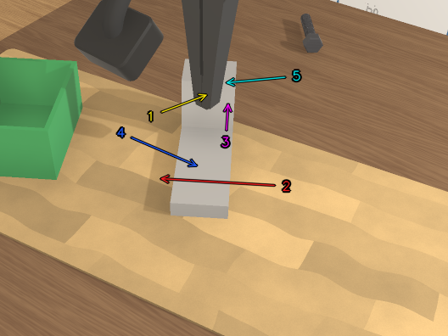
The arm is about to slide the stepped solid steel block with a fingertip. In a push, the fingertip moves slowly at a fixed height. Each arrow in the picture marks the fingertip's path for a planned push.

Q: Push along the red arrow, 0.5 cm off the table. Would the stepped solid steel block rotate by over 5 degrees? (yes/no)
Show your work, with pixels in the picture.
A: The push goes from (274, 185) to (161, 178).
In the picture, it goes mostly left.
The center of mass is at (206, 126). Projected to the push's height, it's at (206, 141).
The push's line passes below the center of mass.
Pushing left, below the center of mass, turns it clockwise.
Answer: yes
